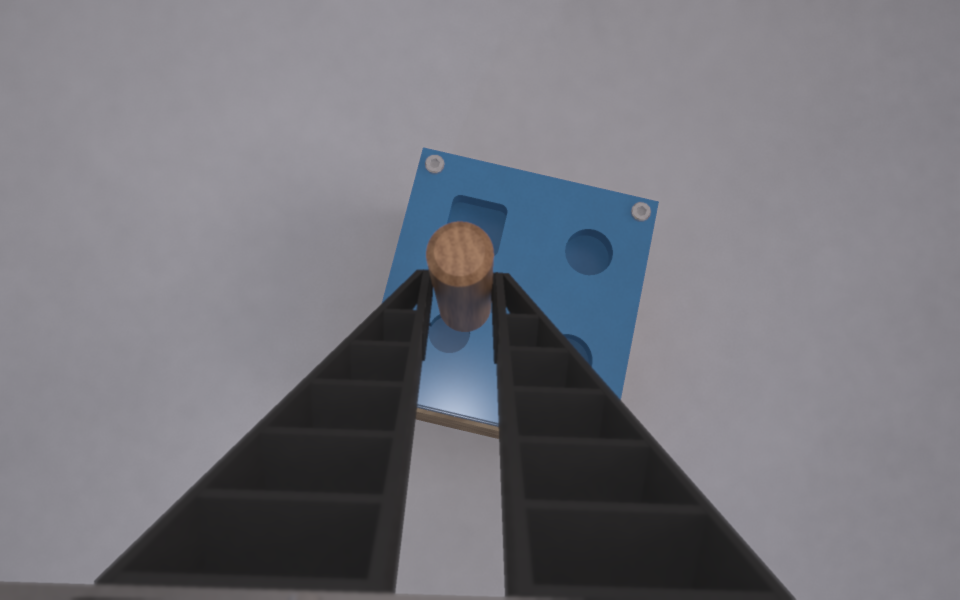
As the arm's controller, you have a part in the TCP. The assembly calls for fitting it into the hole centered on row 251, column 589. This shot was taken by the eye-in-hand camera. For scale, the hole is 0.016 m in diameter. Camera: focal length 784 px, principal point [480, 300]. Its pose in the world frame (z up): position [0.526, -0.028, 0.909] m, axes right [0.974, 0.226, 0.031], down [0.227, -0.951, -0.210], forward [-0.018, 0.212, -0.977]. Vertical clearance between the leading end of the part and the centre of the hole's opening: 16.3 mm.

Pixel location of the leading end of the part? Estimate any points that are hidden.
[465, 307]
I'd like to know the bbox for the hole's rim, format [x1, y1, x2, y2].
[565, 229, 612, 275]
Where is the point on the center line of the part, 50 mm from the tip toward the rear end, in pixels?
[460, 263]
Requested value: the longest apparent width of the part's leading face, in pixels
38 px
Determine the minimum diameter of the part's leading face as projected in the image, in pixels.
37 px
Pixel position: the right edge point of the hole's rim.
[612, 252]
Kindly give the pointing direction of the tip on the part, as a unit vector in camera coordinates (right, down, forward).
[0.00, 0.22, 0.97]
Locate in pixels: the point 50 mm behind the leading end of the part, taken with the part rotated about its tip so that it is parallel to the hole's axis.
[467, 266]
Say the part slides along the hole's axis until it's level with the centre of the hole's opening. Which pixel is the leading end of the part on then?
[464, 317]
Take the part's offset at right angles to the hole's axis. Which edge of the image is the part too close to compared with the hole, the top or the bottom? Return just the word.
bottom
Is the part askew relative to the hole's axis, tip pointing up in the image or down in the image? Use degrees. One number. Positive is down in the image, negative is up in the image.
1
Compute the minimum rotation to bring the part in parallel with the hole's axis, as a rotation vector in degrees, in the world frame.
[0, 2, 0]
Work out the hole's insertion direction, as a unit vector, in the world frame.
[0.00, 0.00, -1.00]
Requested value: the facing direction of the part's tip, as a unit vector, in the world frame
[0.04, -0.01, -1.00]
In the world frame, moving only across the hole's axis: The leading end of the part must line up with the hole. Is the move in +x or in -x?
+x
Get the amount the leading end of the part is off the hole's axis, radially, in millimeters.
47.2 mm
